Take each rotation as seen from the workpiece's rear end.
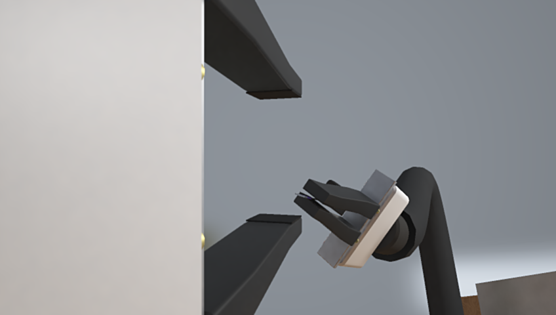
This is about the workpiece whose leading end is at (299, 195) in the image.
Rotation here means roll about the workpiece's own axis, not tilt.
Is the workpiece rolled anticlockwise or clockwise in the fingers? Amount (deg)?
clockwise, 18°
